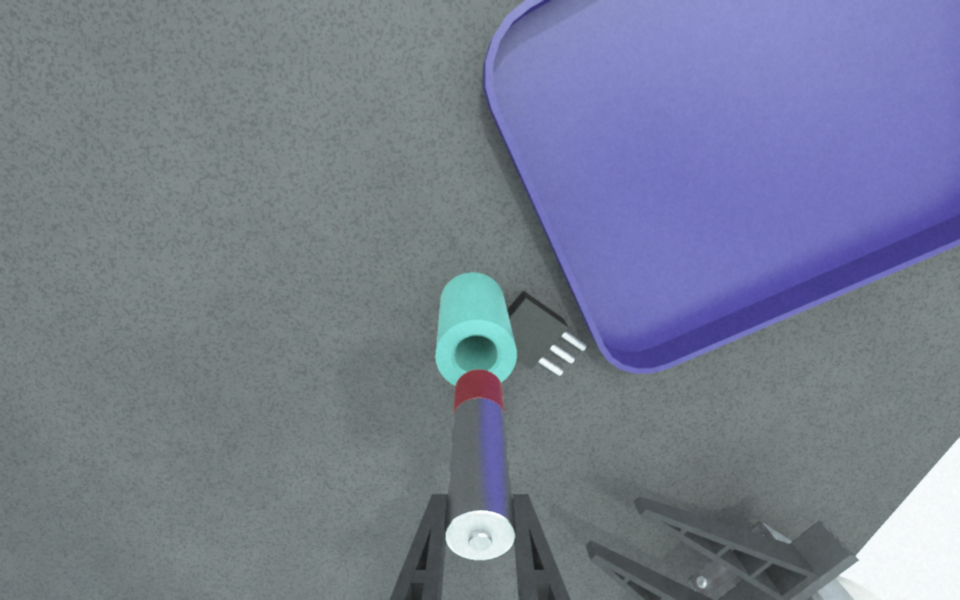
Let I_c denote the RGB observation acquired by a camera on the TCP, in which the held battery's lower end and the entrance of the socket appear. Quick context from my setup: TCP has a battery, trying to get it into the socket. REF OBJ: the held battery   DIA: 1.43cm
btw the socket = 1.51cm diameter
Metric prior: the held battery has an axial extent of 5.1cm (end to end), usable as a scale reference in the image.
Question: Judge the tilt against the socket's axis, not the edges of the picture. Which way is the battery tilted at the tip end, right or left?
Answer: Right

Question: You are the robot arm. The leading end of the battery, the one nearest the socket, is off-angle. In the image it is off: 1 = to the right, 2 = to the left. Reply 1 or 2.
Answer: 1

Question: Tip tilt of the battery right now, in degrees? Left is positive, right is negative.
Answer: -2.2°

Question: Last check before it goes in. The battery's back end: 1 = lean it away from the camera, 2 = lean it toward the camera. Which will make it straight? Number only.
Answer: 2
